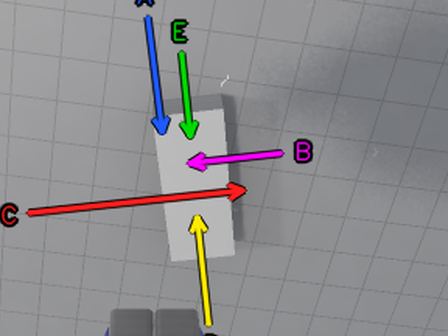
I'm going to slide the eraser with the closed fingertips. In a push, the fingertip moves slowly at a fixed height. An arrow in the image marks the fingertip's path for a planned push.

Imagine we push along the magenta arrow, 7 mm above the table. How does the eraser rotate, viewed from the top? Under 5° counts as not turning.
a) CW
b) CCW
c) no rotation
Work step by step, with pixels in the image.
The push goes from (280, 153) to (190, 163).
In the image, it goes mostly left.
The center of mass is at (195, 180).
The push's line passes above the center of mass.
Pushing left, above the center of mass, turns it counterclockwise.
Answer: b
